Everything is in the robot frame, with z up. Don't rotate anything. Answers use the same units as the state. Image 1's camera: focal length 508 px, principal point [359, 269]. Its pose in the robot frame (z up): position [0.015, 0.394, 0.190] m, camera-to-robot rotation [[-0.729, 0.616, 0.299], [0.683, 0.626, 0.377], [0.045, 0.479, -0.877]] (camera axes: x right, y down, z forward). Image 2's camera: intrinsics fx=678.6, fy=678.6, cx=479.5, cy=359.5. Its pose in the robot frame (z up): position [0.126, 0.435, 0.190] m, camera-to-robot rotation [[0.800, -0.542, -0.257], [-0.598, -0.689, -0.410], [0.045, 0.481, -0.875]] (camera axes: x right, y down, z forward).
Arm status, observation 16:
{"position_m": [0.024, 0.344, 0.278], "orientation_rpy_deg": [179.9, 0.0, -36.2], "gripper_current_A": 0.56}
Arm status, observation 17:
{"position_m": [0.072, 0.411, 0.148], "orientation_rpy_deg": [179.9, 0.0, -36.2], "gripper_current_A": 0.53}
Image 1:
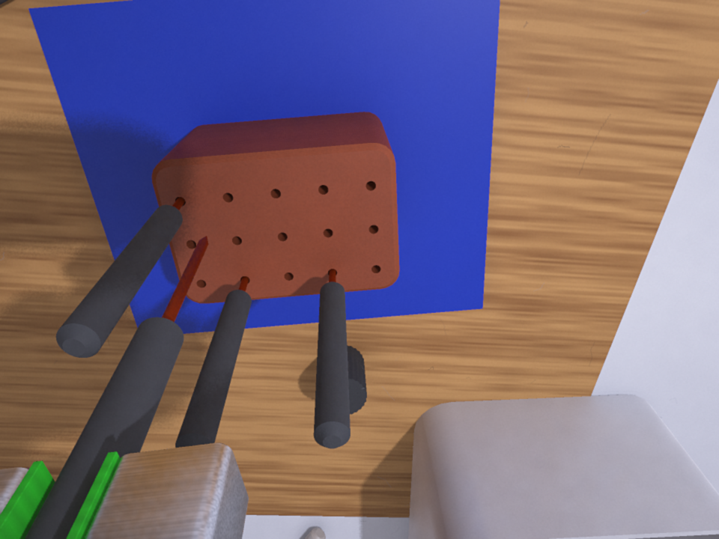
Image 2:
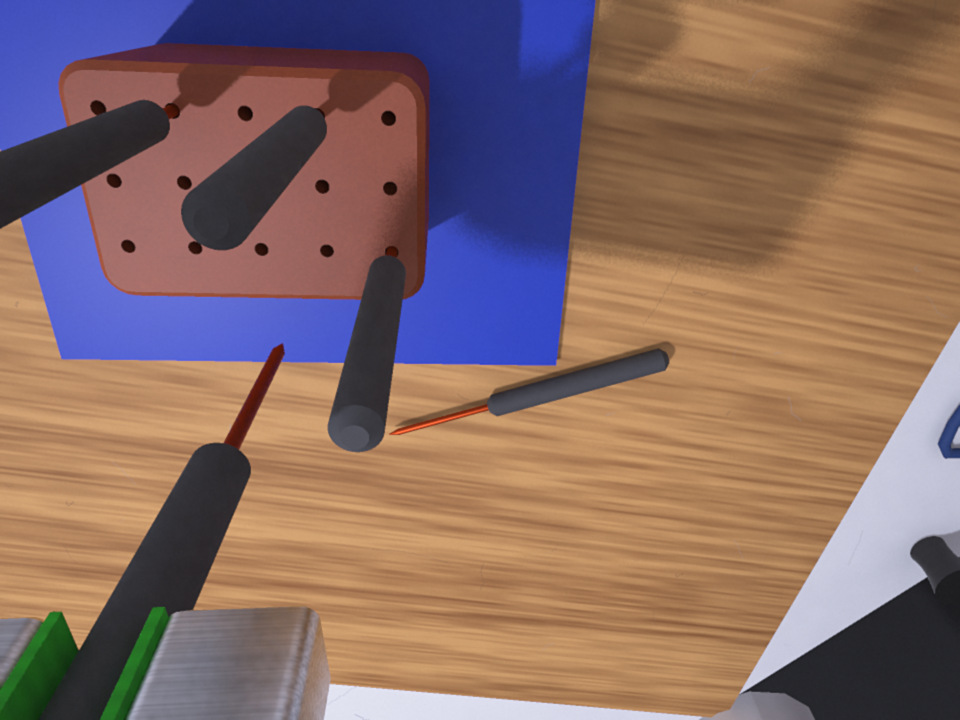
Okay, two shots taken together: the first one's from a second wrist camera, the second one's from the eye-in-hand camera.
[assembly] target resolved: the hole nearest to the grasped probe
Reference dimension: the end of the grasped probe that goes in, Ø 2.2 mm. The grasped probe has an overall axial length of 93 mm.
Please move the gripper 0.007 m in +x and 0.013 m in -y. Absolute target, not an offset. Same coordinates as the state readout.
[0.079, 0.398, 0.148]
